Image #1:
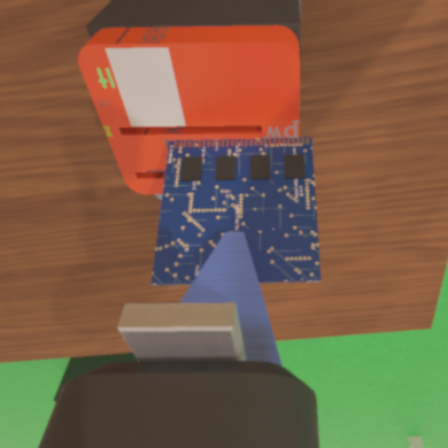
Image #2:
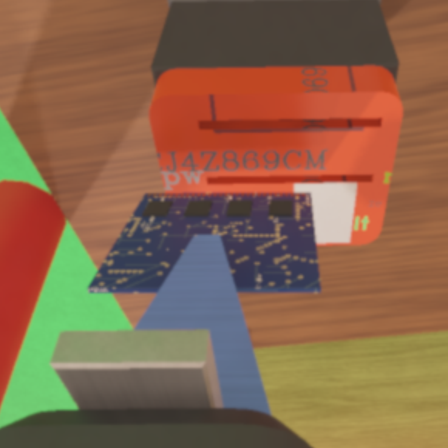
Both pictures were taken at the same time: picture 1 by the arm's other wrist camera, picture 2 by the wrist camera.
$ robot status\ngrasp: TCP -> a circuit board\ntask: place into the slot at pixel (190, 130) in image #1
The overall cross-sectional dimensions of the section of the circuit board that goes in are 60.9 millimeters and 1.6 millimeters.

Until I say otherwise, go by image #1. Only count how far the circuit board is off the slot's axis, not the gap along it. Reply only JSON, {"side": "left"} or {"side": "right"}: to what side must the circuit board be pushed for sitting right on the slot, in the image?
{"side": "left"}

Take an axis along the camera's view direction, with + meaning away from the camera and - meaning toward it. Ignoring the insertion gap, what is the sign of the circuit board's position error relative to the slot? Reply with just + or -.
-

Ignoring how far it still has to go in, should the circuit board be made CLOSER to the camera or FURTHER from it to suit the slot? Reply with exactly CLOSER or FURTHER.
FURTHER

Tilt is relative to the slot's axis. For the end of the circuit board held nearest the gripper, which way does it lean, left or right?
right

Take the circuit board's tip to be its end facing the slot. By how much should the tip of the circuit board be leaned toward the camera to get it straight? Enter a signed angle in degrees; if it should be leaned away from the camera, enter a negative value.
-15.6°
